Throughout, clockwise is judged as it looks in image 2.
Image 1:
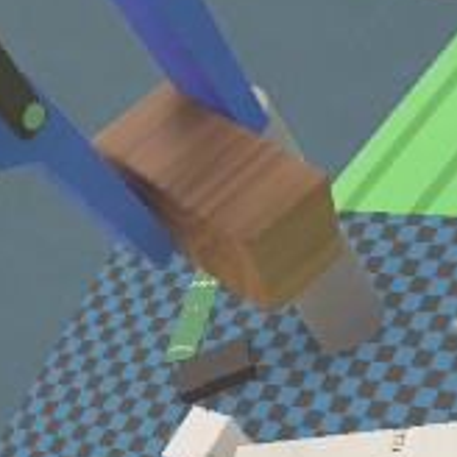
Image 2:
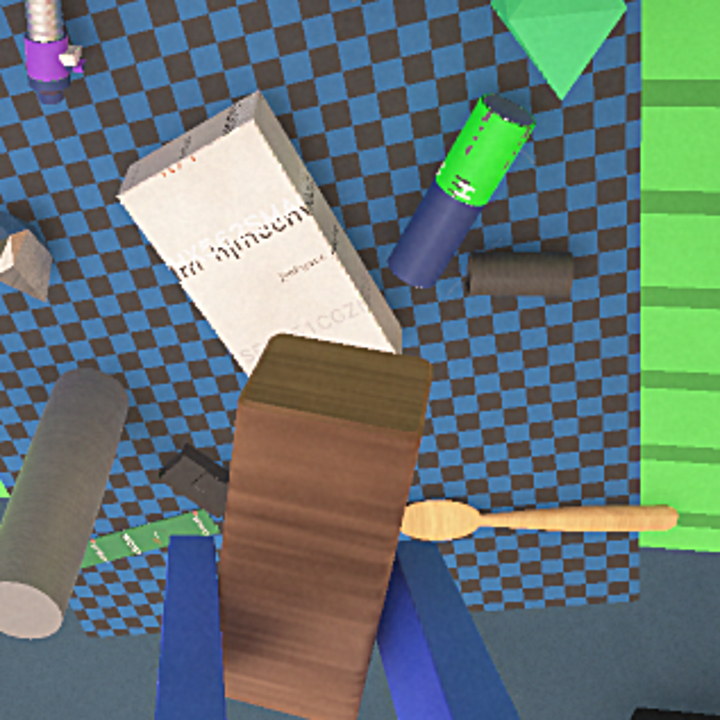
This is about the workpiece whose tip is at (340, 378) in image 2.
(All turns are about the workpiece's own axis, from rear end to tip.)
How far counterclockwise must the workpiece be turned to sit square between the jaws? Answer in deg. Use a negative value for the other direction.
17
